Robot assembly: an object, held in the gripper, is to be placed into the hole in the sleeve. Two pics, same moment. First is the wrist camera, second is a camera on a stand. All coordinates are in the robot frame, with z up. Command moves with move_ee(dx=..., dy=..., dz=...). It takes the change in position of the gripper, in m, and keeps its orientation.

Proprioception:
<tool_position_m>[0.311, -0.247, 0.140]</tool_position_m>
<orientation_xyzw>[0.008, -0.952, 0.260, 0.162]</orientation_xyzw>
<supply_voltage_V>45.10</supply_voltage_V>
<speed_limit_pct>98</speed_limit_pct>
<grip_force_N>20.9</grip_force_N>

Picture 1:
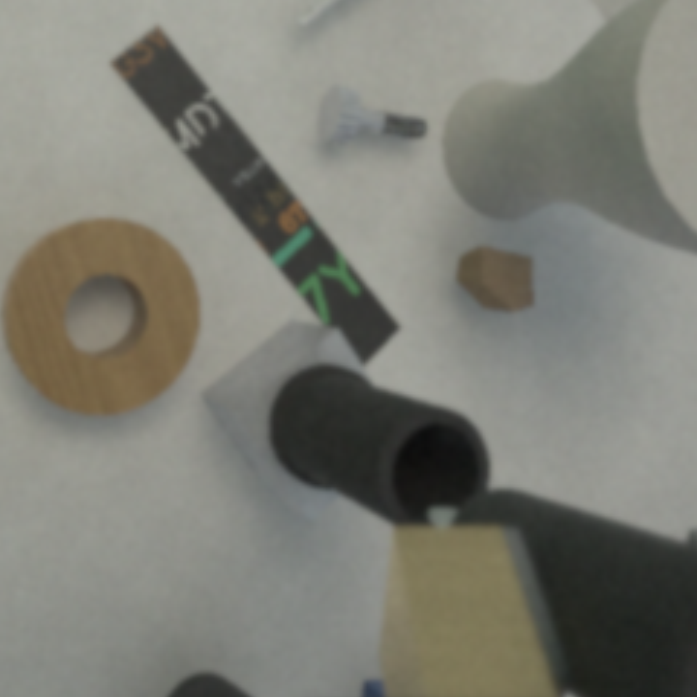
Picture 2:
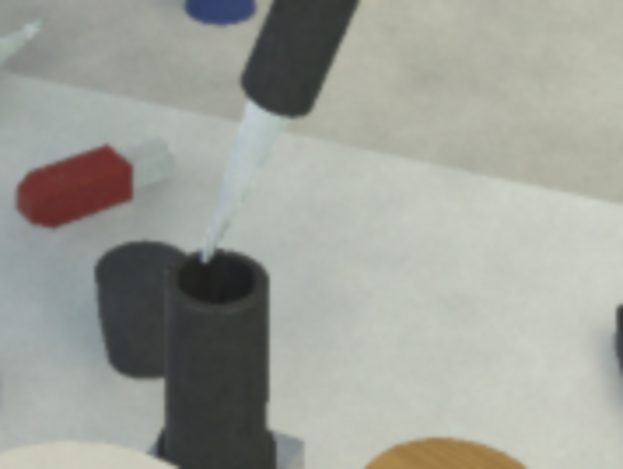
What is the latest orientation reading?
[0.008, -0.952, 0.260, 0.162]
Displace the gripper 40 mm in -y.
move_ee(dx=0.000, dy=-0.040, dz=0.000)
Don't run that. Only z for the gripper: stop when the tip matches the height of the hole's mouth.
move_ee(dx=0.000, dy=0.000, dz=-0.001)
